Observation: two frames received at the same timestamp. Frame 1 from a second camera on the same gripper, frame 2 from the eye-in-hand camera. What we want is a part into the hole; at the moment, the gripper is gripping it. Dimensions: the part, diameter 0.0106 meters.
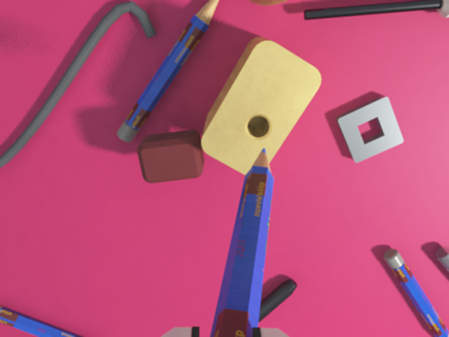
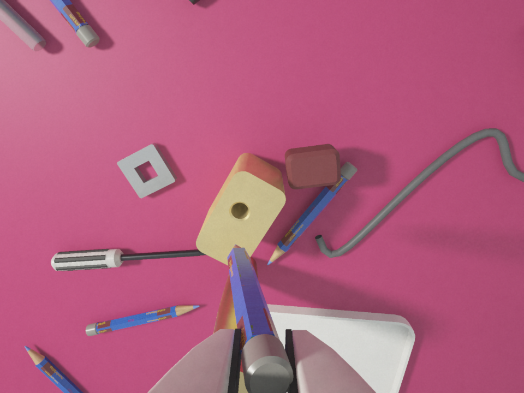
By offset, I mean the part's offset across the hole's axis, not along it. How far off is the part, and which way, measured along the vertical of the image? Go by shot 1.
2 mm toward the top
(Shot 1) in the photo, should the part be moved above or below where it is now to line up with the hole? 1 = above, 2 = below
2
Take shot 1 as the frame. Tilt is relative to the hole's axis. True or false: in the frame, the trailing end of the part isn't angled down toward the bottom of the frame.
False
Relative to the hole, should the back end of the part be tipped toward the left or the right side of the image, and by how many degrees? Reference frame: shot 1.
Toward the right side, 9 degrees
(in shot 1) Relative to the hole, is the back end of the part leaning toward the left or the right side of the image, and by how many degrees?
Toward the left side, 9 degrees
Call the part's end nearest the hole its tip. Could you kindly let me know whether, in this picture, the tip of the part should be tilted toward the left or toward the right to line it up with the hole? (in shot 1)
The tip should be tilted toward the left.
